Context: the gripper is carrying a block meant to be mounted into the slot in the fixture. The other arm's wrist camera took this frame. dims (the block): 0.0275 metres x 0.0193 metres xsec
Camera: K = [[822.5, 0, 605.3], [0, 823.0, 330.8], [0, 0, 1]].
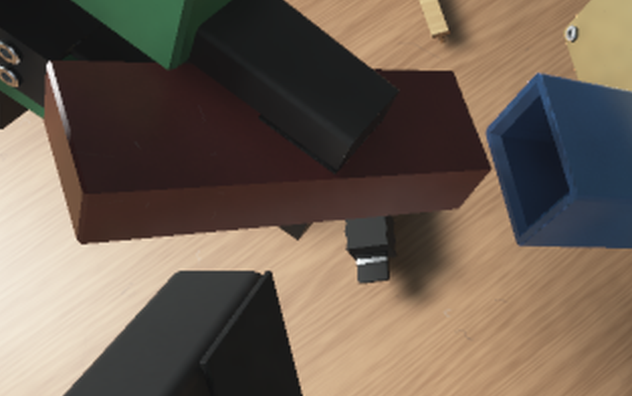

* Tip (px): x=458, y=141
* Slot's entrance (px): x=527, y=161
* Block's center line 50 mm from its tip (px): x=253, y=148
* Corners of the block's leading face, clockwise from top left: x=455, y=75, x=491, y=168, x=461, y=204, x=427, y=117
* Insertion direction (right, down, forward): [0.75, -0.05, 0.66]
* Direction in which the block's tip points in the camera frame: [0.76, -0.18, 0.63]
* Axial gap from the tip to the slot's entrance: 20 mm
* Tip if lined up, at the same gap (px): x=463, y=154
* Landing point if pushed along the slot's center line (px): x=522, y=149
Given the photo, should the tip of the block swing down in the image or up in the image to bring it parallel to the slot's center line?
Down
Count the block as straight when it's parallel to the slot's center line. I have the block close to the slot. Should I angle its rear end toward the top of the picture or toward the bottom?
Top
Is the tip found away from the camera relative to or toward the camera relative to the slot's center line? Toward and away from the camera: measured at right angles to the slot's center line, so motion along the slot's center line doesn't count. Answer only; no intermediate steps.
Away
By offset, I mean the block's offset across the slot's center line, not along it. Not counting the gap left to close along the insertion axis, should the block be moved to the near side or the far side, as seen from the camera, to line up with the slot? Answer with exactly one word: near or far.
near
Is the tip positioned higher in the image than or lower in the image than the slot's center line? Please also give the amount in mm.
Higher, 3 mm
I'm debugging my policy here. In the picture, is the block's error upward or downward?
Upward
